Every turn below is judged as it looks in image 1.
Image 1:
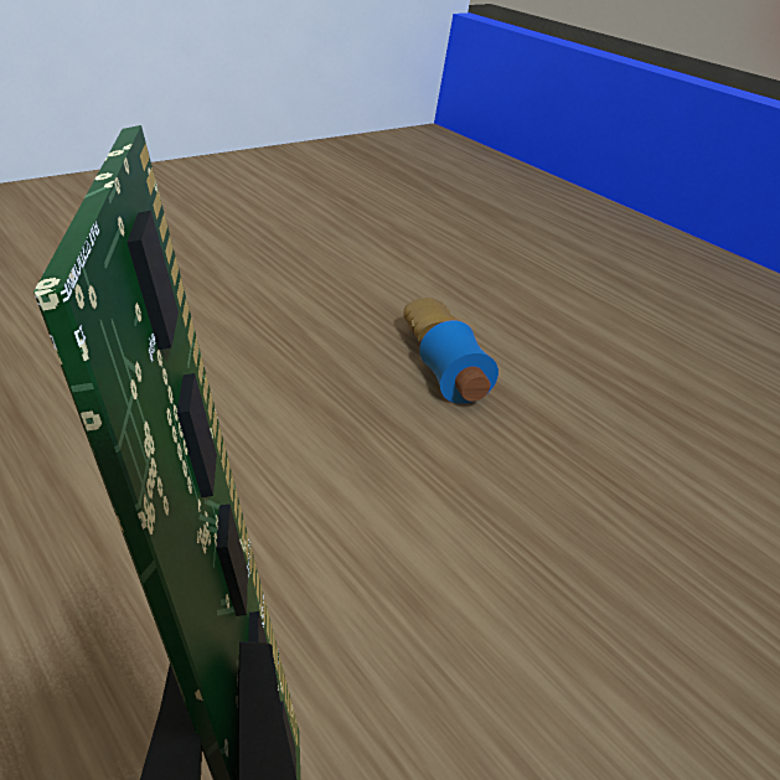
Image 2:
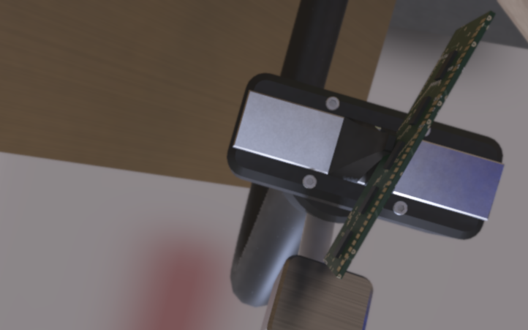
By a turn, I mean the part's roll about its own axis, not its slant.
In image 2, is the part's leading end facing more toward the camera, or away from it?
toward

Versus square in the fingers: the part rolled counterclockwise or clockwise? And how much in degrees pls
counterclockwise, 13°

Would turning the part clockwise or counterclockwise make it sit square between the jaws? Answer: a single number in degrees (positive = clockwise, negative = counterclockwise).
13
